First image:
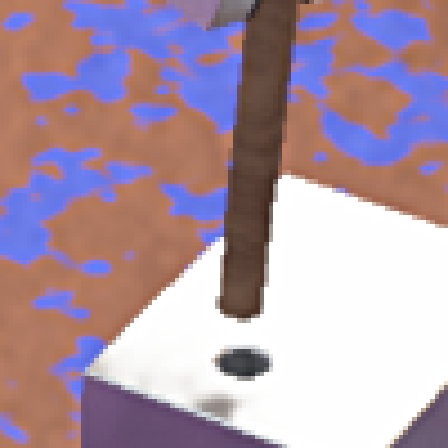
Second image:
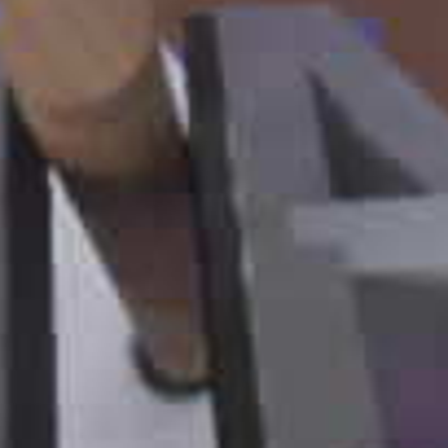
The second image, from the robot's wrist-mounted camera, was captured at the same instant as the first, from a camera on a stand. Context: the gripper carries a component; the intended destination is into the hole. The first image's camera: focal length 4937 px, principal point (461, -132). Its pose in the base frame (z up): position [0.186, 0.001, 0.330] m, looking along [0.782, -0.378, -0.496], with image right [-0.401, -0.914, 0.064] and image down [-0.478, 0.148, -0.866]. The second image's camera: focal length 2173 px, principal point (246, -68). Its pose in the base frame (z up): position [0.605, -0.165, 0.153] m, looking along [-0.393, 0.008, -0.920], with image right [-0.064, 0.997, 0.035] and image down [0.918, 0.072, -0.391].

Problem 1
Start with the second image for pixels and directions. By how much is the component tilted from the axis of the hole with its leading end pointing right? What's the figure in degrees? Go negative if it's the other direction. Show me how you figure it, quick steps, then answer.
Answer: Leading end at (189, 333)
50 mm back along its center line: (93, 83)
If it were straight, that would be at (205, 20)
The difference has a component of 110.4 px left
At about 28.46 px/mm, that's 110.4 / 28.46 = 3.9 mm
Its top leans asin(3.9 / 50) = 4° that way, so its leading end points right
Final answer: 4
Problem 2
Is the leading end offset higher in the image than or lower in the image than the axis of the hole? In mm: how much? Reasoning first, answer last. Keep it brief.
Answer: Leading end at (189, 333), hole at (180, 348)
Gap along the axis ≈ 6.5 mm
Pushed straight in, it lands at (188, 357)
Its miss has a component of 9.6 px toward the bottom of the picture
Scale that way ≈ 16.79 px/mm
Offset = 9.6 / 16.79 = 0.6 mm
Final answer: 0.6 mm lower
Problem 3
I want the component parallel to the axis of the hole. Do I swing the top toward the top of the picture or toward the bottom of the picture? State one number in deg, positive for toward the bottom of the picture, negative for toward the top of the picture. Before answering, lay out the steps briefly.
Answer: Leading end at (189, 333)
50 mm back along its center line: (93, 83)
If it were straight, that would be at (205, 20)
The difference has a component of 61.9 px toward the bottom of the picture
At about 26.78 px/mm, that's 61.9 / 26.78 = 2.3 mm
Its top leans asin(2.3 / 50) = 3° that way, so its leading end points toward the top of the picture
Final answer: -3
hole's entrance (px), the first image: (243, 361)
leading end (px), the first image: (239, 309)
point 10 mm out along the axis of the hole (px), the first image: (247, 283)
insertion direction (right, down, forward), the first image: [-0.06, 0.87, 0.50]
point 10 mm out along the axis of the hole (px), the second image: (181, 309)
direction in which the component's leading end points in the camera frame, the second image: [0.04, 0.35, 0.94]
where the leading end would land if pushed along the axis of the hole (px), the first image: (237, 359)
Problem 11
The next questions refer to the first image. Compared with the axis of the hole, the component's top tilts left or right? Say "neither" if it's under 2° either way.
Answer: right
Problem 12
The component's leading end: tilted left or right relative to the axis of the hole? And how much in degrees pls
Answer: 3° left
